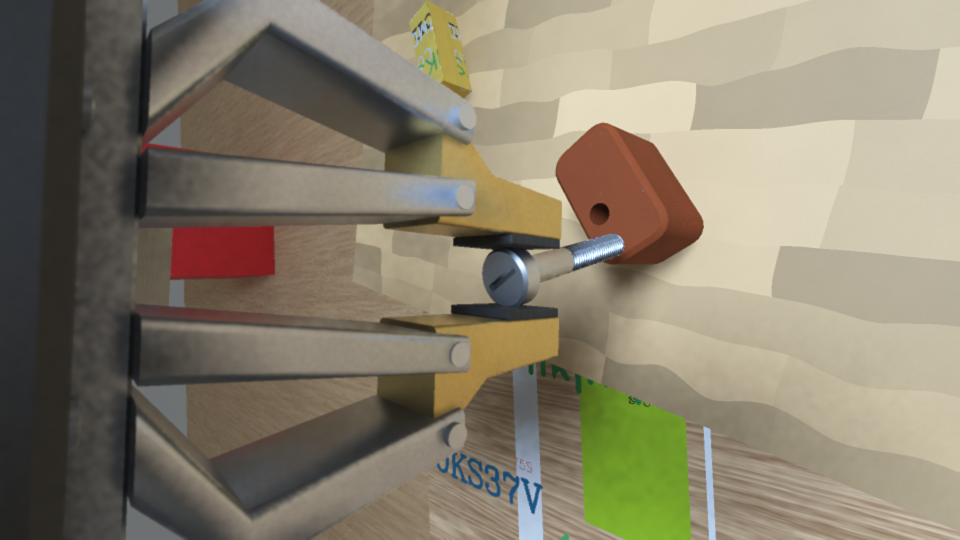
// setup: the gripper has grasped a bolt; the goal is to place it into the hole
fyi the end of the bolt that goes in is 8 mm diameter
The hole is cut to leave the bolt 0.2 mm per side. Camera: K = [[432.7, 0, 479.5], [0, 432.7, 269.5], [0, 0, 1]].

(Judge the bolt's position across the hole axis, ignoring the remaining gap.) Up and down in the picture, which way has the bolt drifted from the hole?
Down
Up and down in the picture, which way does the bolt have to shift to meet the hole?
Up
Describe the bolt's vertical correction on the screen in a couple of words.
Move it up
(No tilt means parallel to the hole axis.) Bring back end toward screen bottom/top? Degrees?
Toward screen top, 10.2°
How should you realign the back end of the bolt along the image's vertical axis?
Tilt it up
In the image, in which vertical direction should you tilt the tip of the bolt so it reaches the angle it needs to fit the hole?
Down
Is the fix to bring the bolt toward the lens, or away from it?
Away from the lens, 15.8 mm.
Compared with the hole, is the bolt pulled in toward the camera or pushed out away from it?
Pulled in
